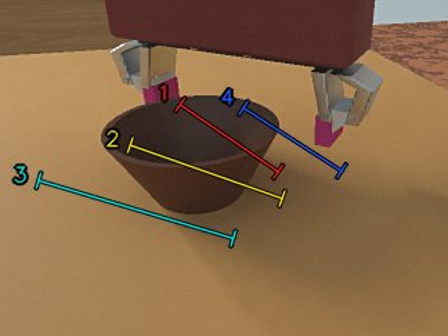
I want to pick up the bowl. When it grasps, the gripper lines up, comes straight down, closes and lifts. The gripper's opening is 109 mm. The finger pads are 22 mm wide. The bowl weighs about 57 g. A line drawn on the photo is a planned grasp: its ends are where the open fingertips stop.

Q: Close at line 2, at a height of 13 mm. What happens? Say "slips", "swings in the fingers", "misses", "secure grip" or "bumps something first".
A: secure grip
